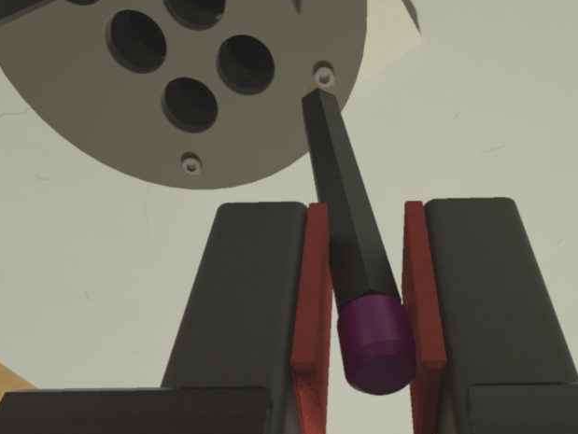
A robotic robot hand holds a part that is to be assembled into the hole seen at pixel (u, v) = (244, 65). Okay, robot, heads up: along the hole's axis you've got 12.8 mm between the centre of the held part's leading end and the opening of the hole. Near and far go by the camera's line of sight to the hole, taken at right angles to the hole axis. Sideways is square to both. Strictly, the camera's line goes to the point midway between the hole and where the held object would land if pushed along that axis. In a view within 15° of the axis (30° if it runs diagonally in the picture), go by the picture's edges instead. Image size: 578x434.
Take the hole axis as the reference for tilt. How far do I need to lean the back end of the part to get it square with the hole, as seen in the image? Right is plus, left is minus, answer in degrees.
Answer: -7°

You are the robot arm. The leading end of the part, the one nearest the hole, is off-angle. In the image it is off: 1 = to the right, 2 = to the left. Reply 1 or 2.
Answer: 2

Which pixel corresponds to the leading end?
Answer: [313, 82]

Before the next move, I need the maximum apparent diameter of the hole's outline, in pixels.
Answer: 63

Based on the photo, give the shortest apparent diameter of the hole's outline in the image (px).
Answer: 56

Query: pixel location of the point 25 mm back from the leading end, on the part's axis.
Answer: [323, 125]

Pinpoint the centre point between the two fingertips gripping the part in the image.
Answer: [366, 246]

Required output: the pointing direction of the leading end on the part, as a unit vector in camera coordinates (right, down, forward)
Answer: [-0.14, -0.60, 0.79]

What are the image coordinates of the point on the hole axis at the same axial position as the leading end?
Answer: [236, 82]

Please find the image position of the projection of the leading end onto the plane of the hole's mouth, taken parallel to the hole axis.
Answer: [315, 65]

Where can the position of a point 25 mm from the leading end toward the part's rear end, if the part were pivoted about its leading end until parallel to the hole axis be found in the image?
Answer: [306, 124]
